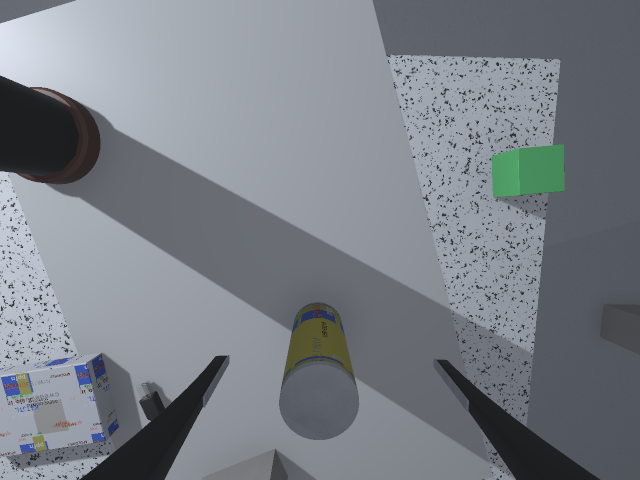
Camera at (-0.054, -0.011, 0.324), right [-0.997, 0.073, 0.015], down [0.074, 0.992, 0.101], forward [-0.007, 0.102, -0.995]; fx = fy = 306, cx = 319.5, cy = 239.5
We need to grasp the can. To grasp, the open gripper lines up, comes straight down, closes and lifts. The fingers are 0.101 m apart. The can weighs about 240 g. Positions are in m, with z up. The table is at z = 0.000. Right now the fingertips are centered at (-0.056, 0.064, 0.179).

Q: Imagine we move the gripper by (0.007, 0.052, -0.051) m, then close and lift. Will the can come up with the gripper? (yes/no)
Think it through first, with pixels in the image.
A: Open fingertips: (248, 396) and (397, 399)
Their height above the table: 0.128 m
Way in: clear.
The fingers overlap it by 0.006 m from their tips.
Width at the pads: 0.052 m
Once gripped, the pads press on it head-on.
Weight: about 240 g
Center of mass: (318, 354), 0.001 m horizontally from the middle of where it's gripped
The pads can hold that.
Answer: yes

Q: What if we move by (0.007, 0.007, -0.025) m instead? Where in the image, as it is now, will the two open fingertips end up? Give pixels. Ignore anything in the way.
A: (230, 351) and (405, 354)

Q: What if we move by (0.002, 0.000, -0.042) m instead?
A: (244, 326) and (404, 329)

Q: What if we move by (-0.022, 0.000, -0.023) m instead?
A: (280, 336) and (456, 339)

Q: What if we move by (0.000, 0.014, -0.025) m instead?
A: (243, 361) and (418, 364)

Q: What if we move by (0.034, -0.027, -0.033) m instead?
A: (182, 292) and (353, 296)

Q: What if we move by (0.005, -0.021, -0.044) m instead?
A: (238, 293) and (398, 296)

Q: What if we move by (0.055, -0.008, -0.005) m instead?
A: (122, 347) and (322, 350)

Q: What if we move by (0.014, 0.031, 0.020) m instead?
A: (193, 451) and (422, 454)
